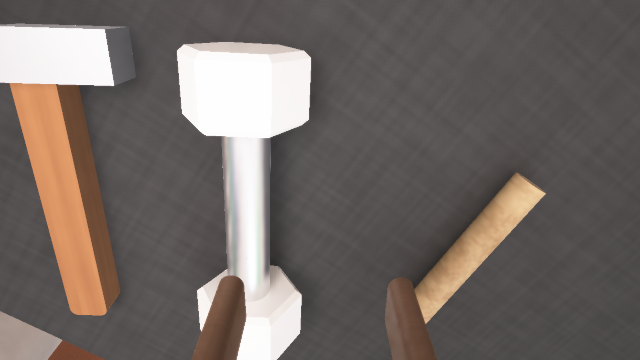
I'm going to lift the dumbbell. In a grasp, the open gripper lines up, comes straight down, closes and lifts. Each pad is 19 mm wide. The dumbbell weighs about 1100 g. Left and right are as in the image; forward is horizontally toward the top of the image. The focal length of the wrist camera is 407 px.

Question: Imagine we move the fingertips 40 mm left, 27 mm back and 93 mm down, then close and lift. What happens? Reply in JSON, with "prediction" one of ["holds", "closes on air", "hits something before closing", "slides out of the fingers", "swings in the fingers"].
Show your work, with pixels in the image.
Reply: Open fingertips: [204, 223] and [281, 224]
Their height above the table: 32 mm
Way in: clear.
The fingers overlap it by 7 mm from their tips.
They meet a corner or a slope.
That's too steep for friction to hold.
Answer: {"prediction": "slides out of the fingers"}
